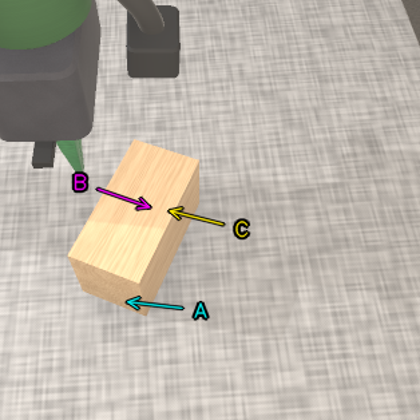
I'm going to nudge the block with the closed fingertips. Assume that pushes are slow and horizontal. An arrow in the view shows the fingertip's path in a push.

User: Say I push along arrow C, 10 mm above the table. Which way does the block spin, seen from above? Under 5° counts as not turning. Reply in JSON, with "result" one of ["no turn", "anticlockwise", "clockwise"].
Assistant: {"result": "anticlockwise"}
